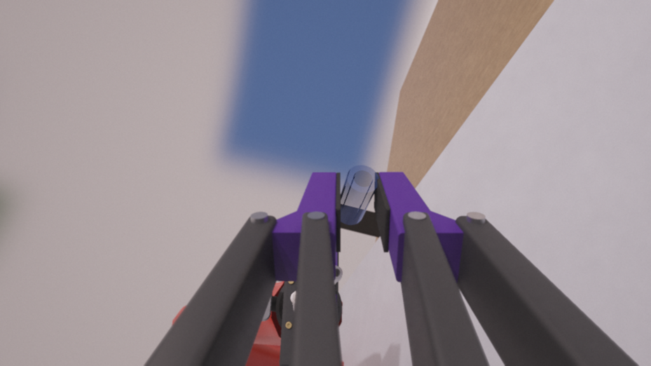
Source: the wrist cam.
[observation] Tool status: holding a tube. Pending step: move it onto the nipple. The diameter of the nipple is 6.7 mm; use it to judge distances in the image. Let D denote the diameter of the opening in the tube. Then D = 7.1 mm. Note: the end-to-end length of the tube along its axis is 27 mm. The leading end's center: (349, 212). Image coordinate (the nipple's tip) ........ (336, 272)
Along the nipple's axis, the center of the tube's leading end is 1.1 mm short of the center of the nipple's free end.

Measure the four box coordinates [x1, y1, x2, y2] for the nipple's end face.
[330, 265, 342, 279]
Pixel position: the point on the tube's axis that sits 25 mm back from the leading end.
(361, 181)
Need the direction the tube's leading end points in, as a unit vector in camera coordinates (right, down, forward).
[-0.13, 0.52, 0.84]
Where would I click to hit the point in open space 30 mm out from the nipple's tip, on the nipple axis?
(358, 258)
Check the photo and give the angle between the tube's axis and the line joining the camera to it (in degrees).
29 deg
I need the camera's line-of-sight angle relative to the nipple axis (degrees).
16 deg
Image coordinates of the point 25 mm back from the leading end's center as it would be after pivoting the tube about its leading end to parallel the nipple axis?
(367, 191)
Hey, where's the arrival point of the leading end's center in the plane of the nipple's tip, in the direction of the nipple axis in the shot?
(348, 213)
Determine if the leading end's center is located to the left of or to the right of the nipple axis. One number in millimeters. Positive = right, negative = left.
5.7
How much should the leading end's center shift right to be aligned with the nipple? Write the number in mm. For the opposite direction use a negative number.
-5.7
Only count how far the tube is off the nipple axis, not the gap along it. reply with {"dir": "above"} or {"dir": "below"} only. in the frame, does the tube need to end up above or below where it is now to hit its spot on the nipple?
{"dir": "below"}
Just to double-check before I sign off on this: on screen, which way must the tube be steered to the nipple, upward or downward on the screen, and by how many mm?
Downward, 25.2 mm
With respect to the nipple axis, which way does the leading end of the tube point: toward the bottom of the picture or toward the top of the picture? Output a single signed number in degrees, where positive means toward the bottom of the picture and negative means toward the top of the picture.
9
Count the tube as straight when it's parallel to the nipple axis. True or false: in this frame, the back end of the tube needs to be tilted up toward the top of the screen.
False
